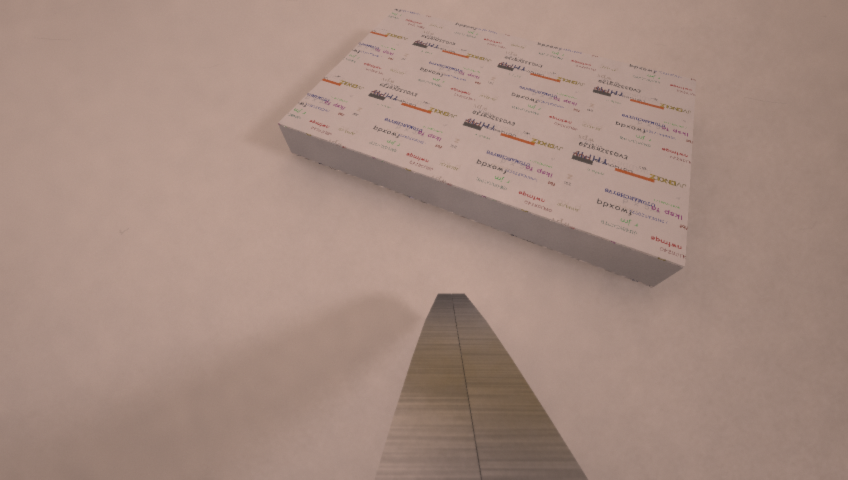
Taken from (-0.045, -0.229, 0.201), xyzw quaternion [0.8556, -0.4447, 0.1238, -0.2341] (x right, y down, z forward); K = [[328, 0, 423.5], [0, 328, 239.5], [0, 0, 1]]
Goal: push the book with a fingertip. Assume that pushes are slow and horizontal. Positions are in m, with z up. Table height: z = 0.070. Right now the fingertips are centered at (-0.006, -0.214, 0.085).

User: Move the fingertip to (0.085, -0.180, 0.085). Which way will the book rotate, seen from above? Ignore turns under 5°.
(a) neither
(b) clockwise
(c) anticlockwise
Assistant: a

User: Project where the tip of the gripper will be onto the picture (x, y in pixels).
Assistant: (488, 129)

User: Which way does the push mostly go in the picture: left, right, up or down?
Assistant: up

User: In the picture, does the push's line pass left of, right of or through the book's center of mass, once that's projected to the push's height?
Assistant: Through it
